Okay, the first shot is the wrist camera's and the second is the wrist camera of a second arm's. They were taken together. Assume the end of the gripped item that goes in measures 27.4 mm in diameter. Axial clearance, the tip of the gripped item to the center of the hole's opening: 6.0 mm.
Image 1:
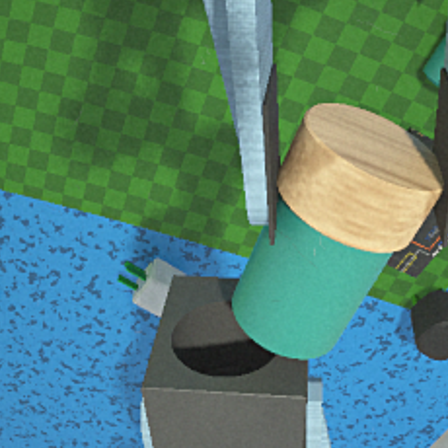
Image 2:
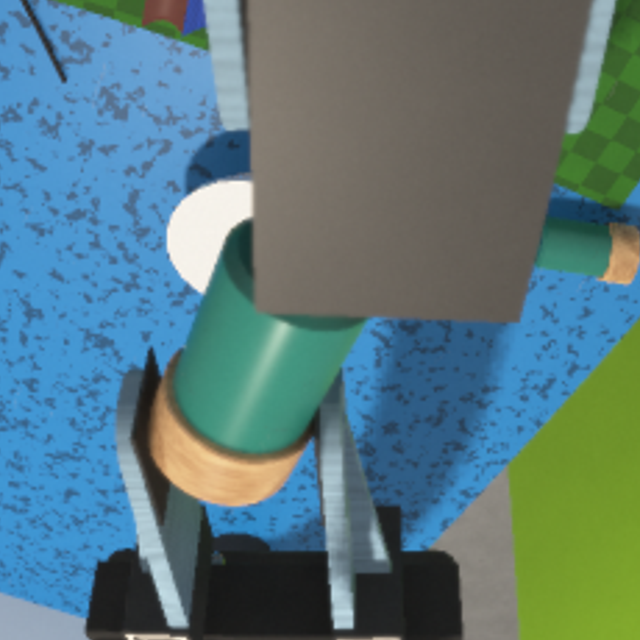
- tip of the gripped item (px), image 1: x=283, y=321
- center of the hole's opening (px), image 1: x=226, y=336
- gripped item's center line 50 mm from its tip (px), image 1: x=375, y=150
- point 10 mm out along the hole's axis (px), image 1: x=225, y=306
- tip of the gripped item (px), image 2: x=305, y=260
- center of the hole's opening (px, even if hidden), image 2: x=393, y=237
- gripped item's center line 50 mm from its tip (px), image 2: x=222, y=437
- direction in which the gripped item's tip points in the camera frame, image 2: [0.37, -0.63, -0.68]
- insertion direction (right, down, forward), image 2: [0.05, -0.67, -0.74]
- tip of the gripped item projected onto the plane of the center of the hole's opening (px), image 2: x=306, y=232
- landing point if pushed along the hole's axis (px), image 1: x=282, y=339
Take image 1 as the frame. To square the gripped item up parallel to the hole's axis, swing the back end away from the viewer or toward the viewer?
away
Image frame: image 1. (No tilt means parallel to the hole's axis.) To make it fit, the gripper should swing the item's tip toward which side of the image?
Right
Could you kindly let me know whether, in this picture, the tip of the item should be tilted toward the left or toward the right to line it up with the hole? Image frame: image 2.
The tip should be tilted toward the left.
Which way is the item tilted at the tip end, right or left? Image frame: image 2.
Right
